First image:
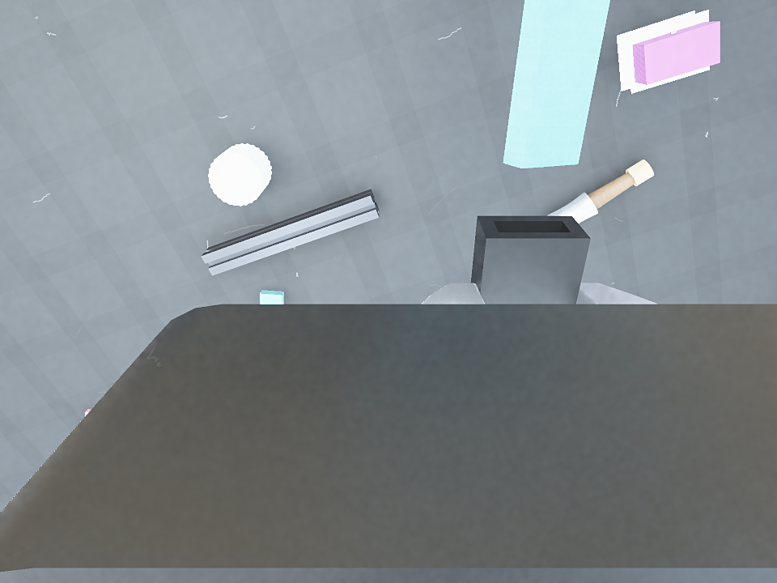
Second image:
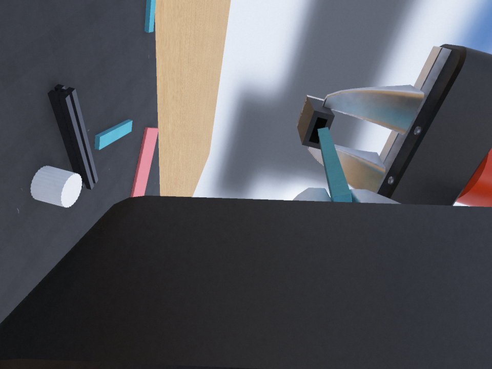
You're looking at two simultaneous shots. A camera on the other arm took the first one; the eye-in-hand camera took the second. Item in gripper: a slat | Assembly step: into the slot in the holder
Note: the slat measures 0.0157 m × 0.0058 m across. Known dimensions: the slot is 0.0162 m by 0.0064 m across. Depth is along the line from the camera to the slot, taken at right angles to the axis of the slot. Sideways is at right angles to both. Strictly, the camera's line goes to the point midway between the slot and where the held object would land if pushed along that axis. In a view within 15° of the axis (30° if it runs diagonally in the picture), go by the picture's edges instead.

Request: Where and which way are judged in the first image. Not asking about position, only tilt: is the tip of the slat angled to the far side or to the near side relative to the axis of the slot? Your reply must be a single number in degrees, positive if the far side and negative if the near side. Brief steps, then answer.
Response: If it were straight, the slat would be seen about 74° from end-on
It's seen about 81° from end-on
Its rear end leans 81 - 74 = 7° to the far side, so its tip points to the near side
Answer: -7

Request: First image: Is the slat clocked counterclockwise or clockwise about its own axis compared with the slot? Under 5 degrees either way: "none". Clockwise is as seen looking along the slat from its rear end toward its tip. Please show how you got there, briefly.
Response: Across its tip, its midline runs from (531, 161) to (551, 166)
Matched to the slot, that would run from (537, 161) to (544, 166)
So it's rolled about 28° counterclockwise
Answer: counterclockwise

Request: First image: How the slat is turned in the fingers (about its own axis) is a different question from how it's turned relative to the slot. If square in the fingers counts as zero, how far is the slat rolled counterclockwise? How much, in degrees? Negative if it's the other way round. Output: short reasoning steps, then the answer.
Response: Across its tip, its midline runs from (531, 161) to (551, 166)
Square in the fingers, that would run from (534, 161) to (547, 166)
So it's rolled about 15° counterclockwise
Answer: 15

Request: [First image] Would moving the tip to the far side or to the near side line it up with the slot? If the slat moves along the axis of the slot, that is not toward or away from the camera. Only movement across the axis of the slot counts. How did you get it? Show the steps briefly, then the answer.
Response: The first image: tip at (540, 164), slot at (531, 226)
The second image: tip at (324, 141), slot at (318, 130)
Let g be the gap along the axis, d the offset away from the first image's camera, and s the offset to the right in the first image
s ≈ 0.0 mm
In the first image it looks 13.2 mm out along the axis: 0.92 g + 0.38 d = 13.2
In the second image it looks 7.0 mm out along the axis: 0.36 g - 0.8 d - 0.48 s = 7.0
Solving: g = 15.1 mm, d = -1.9 mm
Answer: far side
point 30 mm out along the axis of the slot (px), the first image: (553, 87)
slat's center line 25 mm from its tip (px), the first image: (562, 30)
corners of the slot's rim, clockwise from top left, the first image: (493, 221), (562, 221), (570, 232), (498, 232)
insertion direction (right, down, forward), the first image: [0.00, 0.86, 0.51]
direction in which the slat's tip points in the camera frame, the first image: [-0.04, 0.91, 0.42]
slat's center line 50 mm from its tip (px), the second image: (333, 174)
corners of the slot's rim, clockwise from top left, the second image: (317, 116), (327, 119), (318, 143), (308, 141)
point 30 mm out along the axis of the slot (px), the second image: (326, 148)
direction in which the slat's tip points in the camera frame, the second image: [0.14, -0.41, 0.90]
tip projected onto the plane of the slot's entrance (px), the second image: (320, 132)
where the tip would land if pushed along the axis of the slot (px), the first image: (530, 230)

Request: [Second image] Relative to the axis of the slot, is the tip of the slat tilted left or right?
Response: right

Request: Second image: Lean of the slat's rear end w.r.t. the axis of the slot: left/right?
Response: left
